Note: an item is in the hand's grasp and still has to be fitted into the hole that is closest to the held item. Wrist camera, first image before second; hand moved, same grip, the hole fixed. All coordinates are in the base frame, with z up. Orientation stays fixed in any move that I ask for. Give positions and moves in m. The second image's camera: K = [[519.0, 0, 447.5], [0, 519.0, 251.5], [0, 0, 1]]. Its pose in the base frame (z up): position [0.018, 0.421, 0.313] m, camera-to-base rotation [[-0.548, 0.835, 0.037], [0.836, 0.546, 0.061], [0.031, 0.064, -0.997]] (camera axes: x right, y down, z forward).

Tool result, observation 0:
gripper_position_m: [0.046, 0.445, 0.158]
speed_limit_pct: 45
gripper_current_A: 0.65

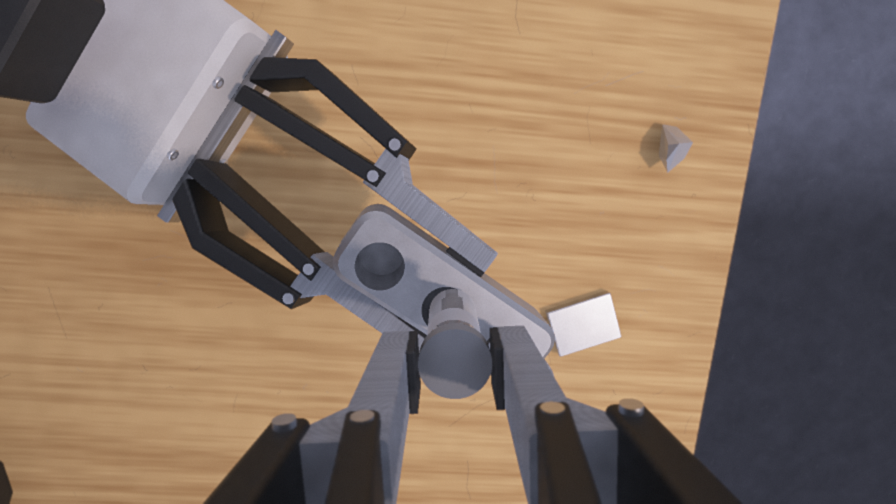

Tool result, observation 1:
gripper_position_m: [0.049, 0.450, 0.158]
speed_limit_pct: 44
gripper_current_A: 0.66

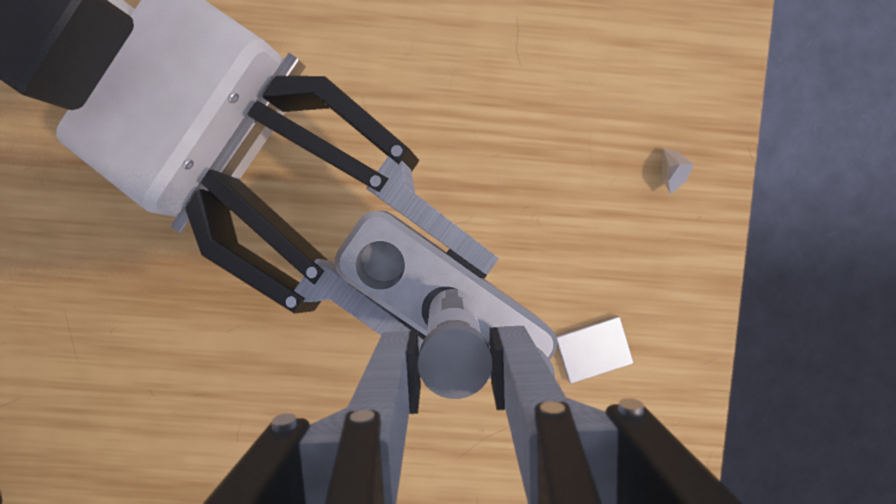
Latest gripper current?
0.66 A
